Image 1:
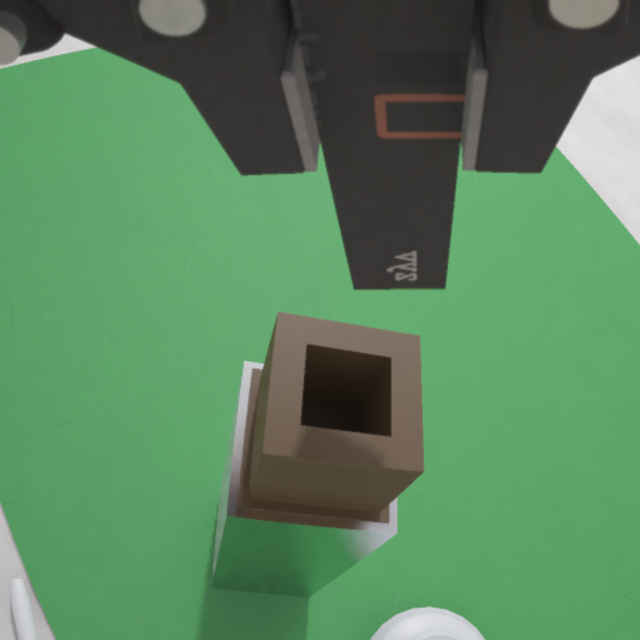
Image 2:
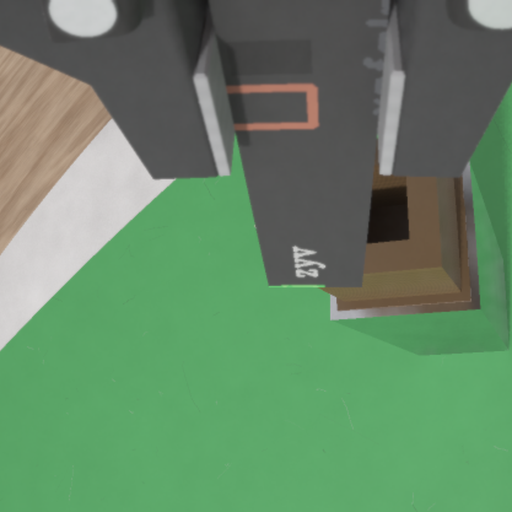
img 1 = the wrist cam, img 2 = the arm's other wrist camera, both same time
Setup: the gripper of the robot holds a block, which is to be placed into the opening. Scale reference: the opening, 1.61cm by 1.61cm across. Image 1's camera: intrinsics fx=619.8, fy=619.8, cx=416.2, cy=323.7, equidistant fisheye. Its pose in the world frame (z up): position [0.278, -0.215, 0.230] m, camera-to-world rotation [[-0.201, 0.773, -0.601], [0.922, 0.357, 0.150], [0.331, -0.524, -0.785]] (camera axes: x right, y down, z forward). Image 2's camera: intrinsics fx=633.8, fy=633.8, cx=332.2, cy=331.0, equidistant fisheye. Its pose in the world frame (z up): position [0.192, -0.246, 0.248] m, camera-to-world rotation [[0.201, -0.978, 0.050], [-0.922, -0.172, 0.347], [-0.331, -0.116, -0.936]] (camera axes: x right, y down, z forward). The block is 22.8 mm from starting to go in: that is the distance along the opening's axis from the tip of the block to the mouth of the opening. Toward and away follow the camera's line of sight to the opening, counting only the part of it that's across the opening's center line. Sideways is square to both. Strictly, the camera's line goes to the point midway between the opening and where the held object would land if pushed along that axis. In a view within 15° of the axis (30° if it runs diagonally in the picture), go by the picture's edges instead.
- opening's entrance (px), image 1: (348, 389)
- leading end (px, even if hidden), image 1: (400, 250)
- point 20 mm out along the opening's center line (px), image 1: (380, 331)
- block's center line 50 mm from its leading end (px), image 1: (387, 8)
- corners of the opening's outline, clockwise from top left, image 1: (306, 343), (391, 357), (391, 436), (300, 425)
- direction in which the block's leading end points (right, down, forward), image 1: [0.00, 0.35, 0.94]
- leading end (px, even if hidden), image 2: (315, 247)
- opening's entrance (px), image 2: (367, 204)
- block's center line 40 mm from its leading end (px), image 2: (307, 70)
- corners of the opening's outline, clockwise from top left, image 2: (327, 172), (405, 161), (409, 239), (329, 248)
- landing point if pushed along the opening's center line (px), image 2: (358, 275)
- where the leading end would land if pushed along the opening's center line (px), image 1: (362, 324)

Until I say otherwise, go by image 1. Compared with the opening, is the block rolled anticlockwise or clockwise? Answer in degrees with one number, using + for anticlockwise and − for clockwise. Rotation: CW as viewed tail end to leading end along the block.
+1

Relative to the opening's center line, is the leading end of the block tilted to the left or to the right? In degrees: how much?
right, 13 degrees

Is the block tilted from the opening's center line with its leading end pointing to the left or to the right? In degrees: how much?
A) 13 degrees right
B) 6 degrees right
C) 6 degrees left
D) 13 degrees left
A

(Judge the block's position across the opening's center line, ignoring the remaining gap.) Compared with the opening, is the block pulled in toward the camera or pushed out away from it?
Pushed out

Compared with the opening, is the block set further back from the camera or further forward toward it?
Further back

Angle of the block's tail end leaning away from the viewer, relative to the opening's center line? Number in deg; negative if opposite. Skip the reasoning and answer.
-20
